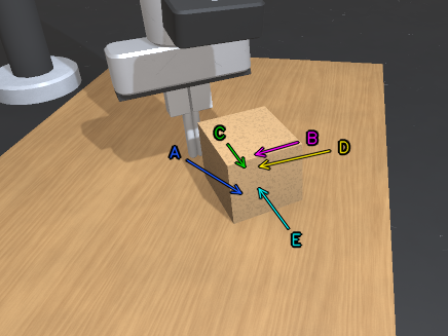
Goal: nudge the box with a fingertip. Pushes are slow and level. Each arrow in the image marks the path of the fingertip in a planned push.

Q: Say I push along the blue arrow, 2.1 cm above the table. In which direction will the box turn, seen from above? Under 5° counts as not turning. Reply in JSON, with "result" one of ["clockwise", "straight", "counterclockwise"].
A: {"result": "counterclockwise"}
